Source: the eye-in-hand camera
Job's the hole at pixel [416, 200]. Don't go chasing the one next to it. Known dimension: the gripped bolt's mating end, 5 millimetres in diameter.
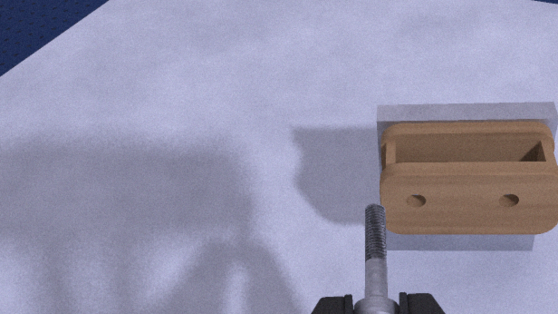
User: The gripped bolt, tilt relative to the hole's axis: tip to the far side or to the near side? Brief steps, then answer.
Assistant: If it were straight, the gripped bolt would be seen about 50° from end-on
It's seen about 52° from end-on
Its tail end leans 52 - 50 = 2° to the far side, so its tip points to the near side
So: near side
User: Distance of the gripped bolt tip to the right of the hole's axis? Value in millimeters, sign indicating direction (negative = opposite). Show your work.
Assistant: Tip at (375, 209), hole at (416, 200)
Gap along the axis ≈ 30.5 mm
Pushed straight in, it lands at (378, 123)
Its miss has a component of 37.5 px left
Scale that way ≈ 3.39 px/mm
Offset = 37.5 / 3.39 = 11.1 mm
So: -11.1
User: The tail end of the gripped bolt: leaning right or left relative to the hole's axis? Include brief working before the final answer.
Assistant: Tip at (375, 209)
20 mm back along its center line: (376, 284)
If it were straight, that would be at (372, 282)
The difference has a component of 3.5 px right
At about 4.68 px/mm, that's 3.5 / 4.68 = 0.7 mm
Its tail end leans asin(0.7 / 20) = 2° that way, so its tip points left
So: right
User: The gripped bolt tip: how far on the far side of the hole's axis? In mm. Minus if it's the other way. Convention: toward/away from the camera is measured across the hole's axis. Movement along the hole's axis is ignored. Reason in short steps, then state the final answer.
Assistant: Tip at (375, 209), hole at (416, 200)
Gap along the axis ≈ 30.5 mm
Pushed straight in, it lands at (378, 123)
Its miss has a component of 76.7 px to the near side
Scale that way ≈ 2.36 px/mm
Offset = 76.7 / 2.36 = 32.5 mm
So: -32.5
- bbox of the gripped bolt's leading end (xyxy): [365, 202, 385, 215]
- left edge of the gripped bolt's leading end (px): (365, 209)
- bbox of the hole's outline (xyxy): [406, 194, 425, 207]
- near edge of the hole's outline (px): (416, 194)
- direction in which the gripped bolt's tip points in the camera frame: [0.02, -0.67, 0.74]
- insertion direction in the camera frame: [0.05, -0.65, 0.76]
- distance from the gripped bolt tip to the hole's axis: 34.3 mm
